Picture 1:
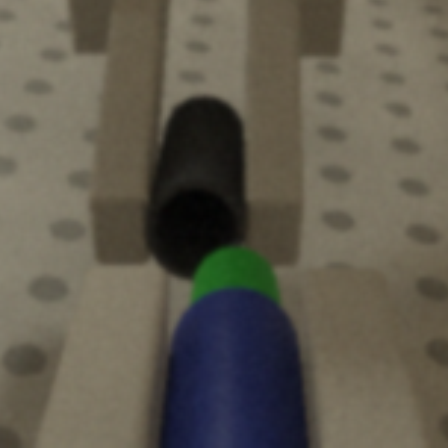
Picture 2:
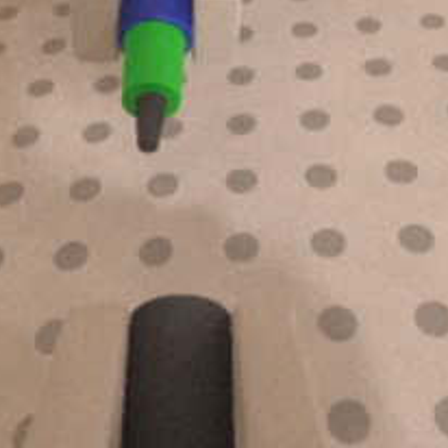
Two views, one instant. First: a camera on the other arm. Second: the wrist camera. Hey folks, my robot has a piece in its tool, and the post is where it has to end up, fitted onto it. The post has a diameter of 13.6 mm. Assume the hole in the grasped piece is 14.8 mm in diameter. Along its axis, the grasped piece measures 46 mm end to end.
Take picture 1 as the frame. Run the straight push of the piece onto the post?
Not yet. Move the piece 6.9 mm right and 8.6 mm closer to the camera. Then guide it straight on.
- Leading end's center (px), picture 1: [195, 230]
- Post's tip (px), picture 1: [236, 257]
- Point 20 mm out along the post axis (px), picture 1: [237, 204]
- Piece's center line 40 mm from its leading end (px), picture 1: [203, 146]
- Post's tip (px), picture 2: [148, 146]
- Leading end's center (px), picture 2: [180, 320]
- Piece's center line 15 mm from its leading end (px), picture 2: [178, 414]
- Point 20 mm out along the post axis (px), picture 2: [141, 243]
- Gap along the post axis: 29.3 mm
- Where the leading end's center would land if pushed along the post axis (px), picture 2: [184, 172]
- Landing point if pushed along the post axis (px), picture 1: [187, 313]
